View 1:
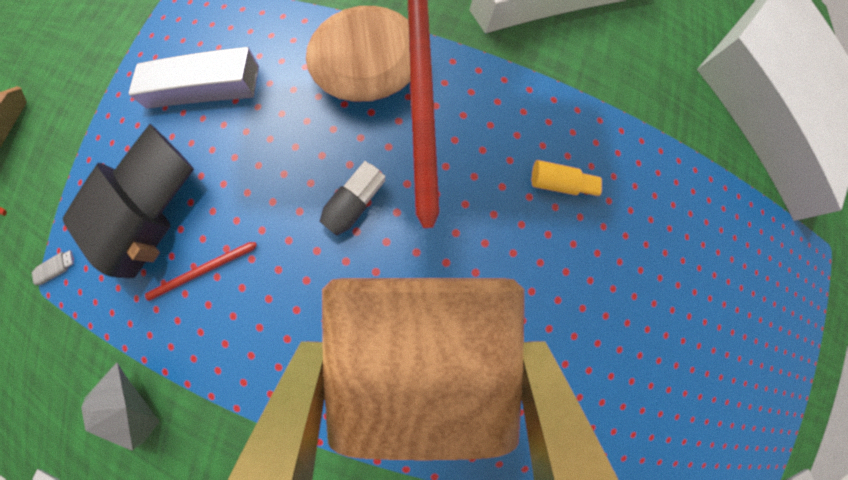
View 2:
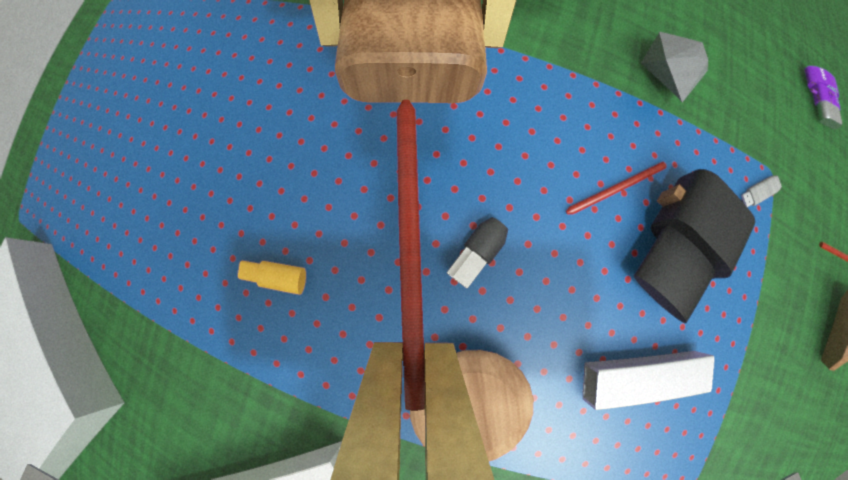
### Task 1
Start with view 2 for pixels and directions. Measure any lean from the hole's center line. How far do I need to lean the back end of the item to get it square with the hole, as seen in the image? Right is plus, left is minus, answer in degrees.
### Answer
-2°
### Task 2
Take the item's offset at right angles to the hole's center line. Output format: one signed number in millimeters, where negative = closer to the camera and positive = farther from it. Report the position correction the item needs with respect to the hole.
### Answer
2
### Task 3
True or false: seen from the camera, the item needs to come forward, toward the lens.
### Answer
False
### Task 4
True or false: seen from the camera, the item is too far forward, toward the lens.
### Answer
True
